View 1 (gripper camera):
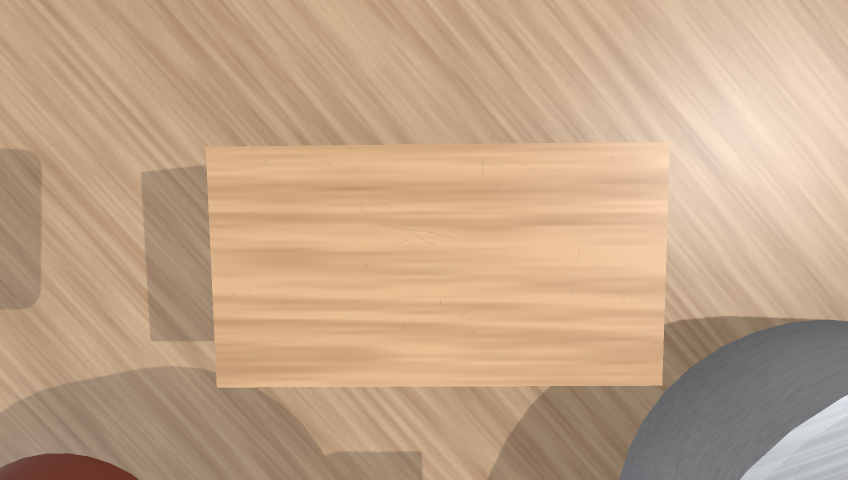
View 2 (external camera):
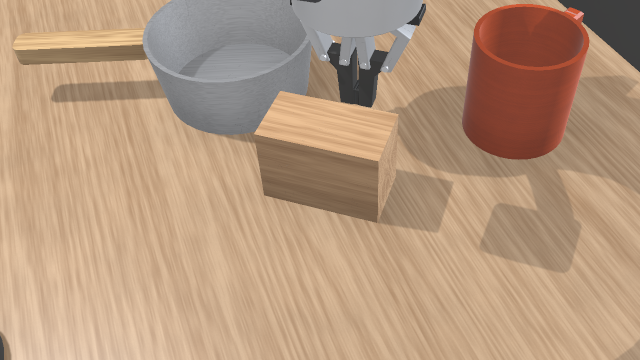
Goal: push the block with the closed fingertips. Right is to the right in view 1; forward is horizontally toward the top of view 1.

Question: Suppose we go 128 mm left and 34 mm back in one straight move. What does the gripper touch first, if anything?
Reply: The mug
